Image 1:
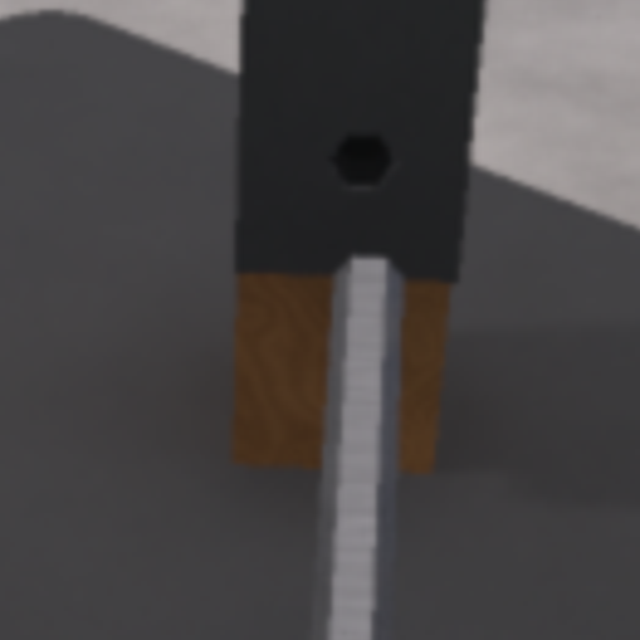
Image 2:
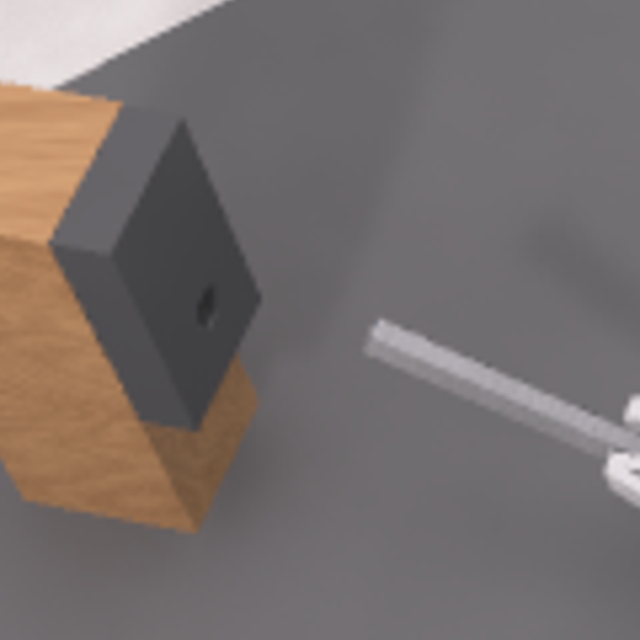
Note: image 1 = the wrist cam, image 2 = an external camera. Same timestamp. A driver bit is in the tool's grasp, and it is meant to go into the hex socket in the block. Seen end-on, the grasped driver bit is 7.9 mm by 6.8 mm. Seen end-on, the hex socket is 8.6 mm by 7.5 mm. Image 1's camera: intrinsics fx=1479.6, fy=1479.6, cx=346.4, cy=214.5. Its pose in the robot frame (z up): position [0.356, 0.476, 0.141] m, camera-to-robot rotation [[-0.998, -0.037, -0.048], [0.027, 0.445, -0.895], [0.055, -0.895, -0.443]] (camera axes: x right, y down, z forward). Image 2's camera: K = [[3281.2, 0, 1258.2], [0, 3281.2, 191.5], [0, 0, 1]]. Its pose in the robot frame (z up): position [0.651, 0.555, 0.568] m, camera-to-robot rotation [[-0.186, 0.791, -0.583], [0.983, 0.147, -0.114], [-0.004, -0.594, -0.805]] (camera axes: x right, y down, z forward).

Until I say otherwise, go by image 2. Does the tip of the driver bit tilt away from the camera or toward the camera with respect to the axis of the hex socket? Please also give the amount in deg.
Toward, 22°
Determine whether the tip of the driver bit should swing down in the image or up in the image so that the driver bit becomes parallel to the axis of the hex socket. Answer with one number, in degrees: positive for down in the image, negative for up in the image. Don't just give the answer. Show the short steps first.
Tip at (368, 333)
50 mm back along its center line: (615, 443)
If it were straight, that would be at (623, 380)
The difference has a component of 64.3 px down in the image
At about 5.36 px/mm, that's 64.3 / 5.36 = 12.0 mm
Its rear end leans asin(12.0 / 50) = 14° that way, so its tip points up in the image
So: 14
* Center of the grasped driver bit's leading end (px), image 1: (368, 272)
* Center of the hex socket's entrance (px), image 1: (362, 162)
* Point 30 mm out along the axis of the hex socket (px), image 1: (365, 268)
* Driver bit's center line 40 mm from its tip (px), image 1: (353, 600)
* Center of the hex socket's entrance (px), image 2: (208, 307)
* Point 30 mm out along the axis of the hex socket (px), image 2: (358, 334)
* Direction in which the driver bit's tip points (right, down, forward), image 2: [-0.88, -0.43, -0.22]
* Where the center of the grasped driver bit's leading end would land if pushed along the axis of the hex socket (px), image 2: (208, 304)
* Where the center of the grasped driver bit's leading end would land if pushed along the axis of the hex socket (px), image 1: (365, 159)
